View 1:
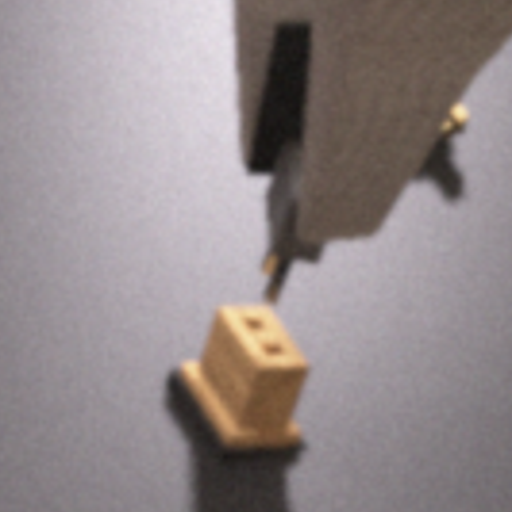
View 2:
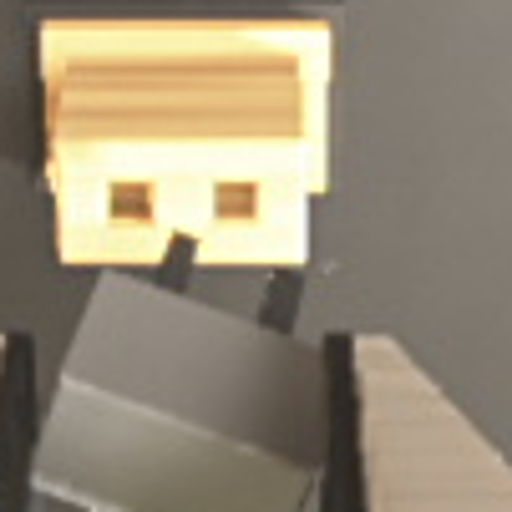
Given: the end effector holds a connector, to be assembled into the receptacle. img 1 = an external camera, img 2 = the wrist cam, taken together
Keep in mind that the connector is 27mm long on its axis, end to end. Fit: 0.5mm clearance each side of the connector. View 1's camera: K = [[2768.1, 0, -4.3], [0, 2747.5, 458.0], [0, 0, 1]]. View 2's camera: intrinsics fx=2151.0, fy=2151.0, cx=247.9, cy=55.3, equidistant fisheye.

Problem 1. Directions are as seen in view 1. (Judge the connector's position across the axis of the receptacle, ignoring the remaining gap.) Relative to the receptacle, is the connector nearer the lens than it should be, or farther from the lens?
Farther

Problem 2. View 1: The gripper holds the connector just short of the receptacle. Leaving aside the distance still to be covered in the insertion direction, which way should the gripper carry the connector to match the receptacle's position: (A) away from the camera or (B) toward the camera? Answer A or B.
B

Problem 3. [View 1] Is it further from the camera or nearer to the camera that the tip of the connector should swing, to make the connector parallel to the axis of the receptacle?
nearer

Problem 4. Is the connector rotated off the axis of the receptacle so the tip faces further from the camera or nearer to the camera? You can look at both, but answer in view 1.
further

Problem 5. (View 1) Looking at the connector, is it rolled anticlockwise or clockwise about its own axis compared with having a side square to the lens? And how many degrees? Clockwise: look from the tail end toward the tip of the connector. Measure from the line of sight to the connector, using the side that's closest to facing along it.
Can't tell exactly from this view: probably between 5° clockwise and 27° anticlockwise. I'd look again from closer, or from another side.

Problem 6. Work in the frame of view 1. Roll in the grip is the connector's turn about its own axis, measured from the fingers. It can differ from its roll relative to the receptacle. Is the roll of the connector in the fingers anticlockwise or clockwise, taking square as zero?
clockwise

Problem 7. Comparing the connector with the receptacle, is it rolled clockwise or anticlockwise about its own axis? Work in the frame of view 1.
clockwise

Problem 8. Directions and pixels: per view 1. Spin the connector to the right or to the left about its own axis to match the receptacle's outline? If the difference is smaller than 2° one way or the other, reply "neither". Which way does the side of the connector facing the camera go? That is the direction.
right
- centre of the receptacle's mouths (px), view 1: [263, 335]
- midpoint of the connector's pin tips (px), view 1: [268, 285]
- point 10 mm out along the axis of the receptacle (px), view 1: [279, 291]
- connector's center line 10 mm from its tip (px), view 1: [284, 245]
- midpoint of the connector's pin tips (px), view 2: [234, 264]
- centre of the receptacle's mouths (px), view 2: [180, 203]
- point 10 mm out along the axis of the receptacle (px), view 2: [176, 275]
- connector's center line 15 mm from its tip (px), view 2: [199, 375]
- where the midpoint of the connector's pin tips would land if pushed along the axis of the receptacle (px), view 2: [234, 204]
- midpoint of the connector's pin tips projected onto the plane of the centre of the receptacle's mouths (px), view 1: [255, 323]
